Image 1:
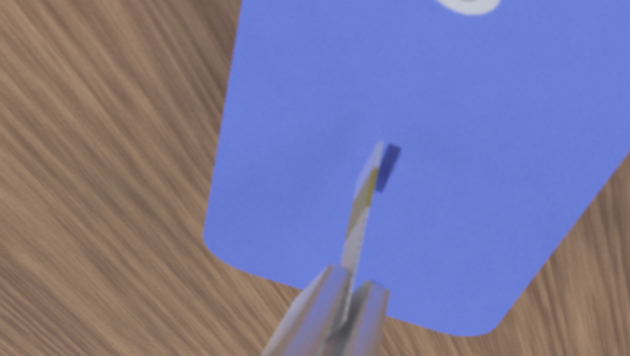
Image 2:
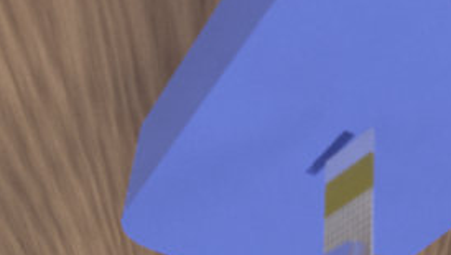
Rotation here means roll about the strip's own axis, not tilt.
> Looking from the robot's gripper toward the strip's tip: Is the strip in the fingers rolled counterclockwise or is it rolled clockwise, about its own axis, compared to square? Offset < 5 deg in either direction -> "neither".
counterclockwise
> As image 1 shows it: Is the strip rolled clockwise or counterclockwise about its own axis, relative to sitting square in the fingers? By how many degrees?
counterclockwise, 8 deg
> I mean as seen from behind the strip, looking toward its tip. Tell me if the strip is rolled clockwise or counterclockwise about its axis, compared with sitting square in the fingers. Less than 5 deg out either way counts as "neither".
counterclockwise
